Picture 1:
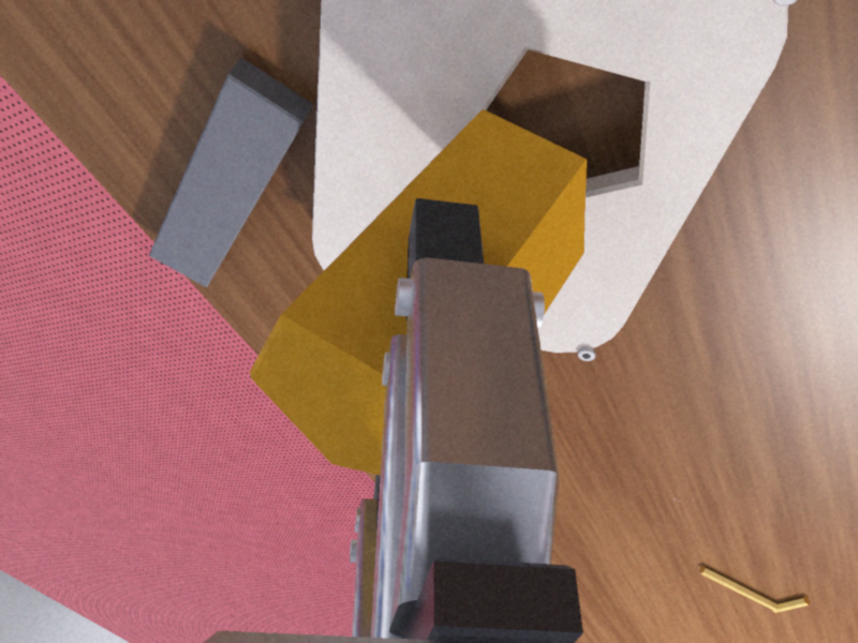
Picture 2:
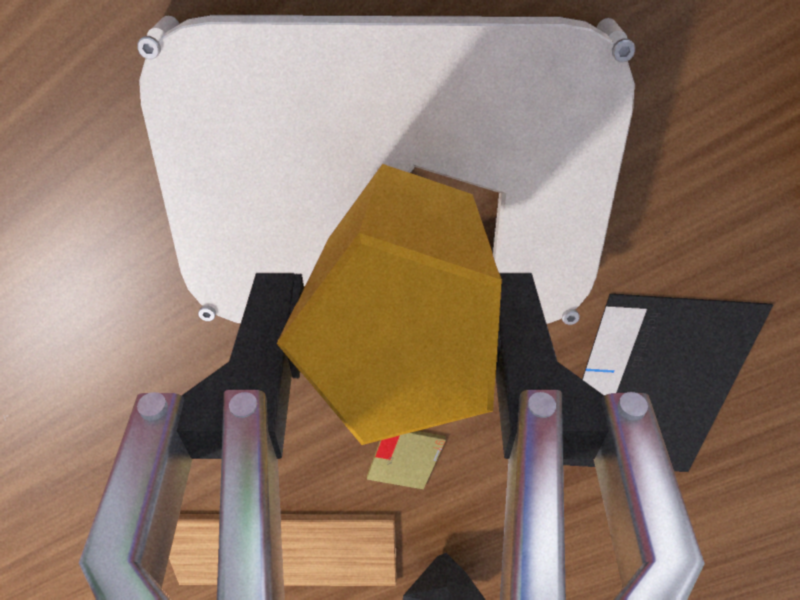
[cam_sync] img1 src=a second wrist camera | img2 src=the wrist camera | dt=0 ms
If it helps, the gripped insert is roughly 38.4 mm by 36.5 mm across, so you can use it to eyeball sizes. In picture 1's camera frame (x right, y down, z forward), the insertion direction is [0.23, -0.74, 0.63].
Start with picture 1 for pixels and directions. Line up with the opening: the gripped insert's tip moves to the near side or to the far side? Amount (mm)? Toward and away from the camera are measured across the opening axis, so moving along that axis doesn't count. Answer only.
8 mm to the near side
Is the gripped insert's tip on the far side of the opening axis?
Yes
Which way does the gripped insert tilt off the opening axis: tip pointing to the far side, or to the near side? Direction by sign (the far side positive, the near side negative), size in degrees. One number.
1
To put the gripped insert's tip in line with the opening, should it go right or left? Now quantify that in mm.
7 mm right
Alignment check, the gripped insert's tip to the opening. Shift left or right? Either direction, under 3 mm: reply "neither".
Right
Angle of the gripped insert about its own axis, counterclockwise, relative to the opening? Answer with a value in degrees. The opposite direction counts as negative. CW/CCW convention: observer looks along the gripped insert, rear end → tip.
0
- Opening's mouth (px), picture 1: (561, 135)
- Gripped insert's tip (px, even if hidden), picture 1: (516, 190)
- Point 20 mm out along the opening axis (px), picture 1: (550, 192)
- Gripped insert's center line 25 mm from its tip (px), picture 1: (462, 257)
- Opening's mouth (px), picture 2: (437, 234)
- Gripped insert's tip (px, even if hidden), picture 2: (406, 237)
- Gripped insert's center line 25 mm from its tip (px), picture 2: (404, 267)
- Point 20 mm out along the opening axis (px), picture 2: (439, 276)
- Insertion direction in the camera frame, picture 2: [0.01, -0.61, 0.79]
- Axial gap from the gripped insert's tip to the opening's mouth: 12 mm
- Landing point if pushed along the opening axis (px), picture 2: (407, 214)
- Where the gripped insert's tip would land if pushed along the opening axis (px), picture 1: (524, 158)
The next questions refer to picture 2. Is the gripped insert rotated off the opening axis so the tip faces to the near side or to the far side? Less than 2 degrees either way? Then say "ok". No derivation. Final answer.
Far side
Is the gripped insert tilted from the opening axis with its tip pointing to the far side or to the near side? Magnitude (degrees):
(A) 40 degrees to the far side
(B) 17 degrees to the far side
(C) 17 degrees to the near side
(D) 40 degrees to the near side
B
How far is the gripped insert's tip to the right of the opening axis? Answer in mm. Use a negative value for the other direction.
-8
